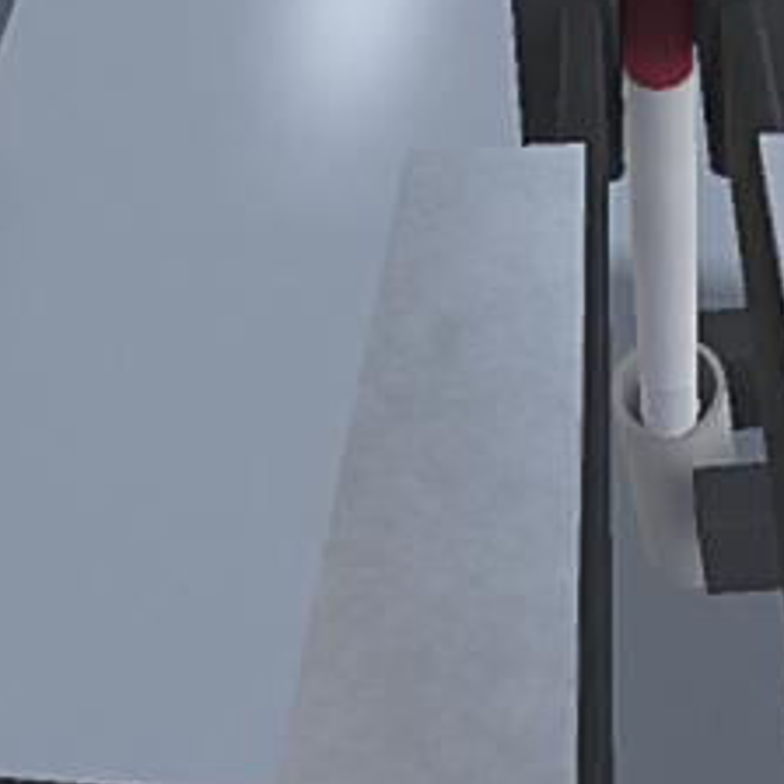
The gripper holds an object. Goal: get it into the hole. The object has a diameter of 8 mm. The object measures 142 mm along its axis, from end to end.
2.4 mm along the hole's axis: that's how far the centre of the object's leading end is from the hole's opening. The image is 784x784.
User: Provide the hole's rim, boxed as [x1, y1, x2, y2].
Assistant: [620, 342, 717, 432]
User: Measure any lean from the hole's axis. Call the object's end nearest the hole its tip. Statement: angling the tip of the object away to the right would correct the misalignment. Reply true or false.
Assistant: true
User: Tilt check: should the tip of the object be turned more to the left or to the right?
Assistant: right
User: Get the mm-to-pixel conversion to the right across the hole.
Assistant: 6.8
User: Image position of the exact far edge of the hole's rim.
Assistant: (661, 343)
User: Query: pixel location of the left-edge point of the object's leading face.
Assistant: (648, 417)
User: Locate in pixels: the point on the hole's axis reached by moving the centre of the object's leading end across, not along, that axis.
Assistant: (667, 377)
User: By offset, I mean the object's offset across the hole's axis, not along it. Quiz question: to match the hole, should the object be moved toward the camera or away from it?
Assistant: Away from it
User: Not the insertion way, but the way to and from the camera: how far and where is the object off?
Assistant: 6 mm too close to the camera
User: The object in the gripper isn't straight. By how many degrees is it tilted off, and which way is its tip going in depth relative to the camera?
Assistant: 3°, tip away from the camera
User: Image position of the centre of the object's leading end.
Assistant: (669, 414)
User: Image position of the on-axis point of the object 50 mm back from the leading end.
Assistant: (663, 214)
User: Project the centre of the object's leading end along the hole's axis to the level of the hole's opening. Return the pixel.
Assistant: (670, 423)
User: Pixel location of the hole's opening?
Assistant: (668, 386)
